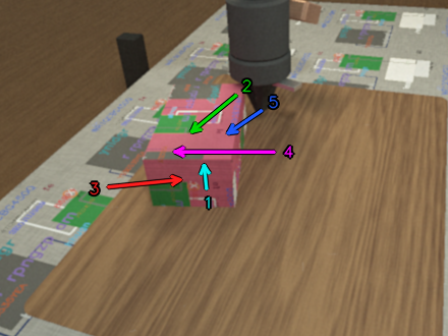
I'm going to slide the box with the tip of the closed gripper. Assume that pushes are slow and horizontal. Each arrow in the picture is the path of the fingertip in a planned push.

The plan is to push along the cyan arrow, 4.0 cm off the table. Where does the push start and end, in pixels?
From (206, 188) to (204, 165)

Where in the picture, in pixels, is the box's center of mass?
(201, 140)

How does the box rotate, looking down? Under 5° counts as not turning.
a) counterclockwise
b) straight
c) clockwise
b
